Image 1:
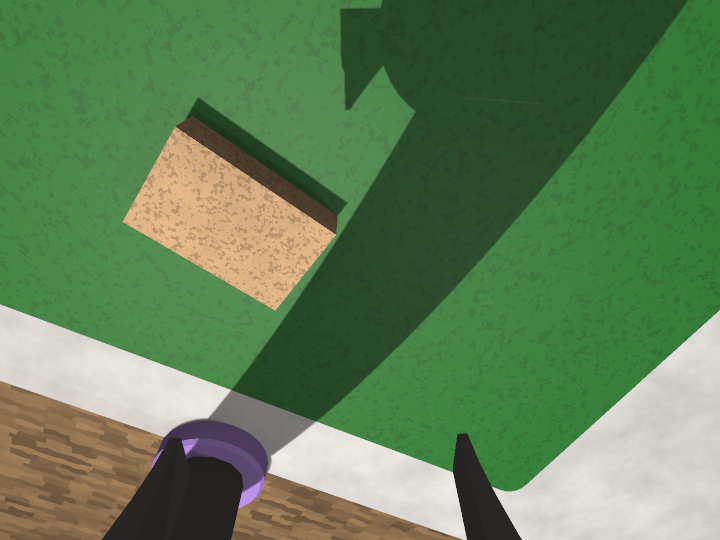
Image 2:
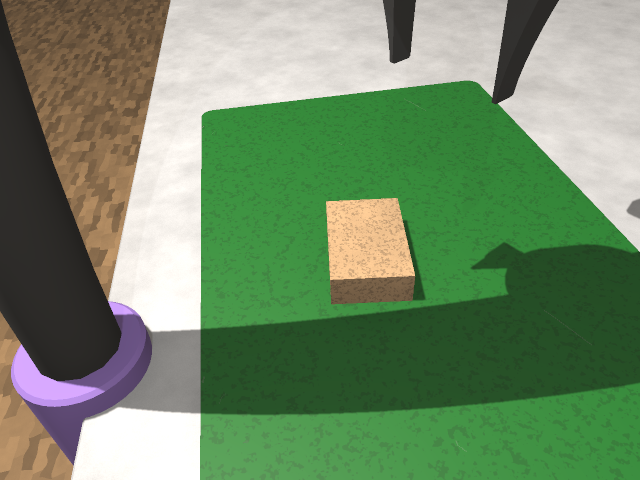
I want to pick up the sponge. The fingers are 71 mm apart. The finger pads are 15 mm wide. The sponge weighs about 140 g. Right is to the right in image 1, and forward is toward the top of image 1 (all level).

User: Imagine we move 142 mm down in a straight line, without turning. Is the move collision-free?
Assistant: Yes
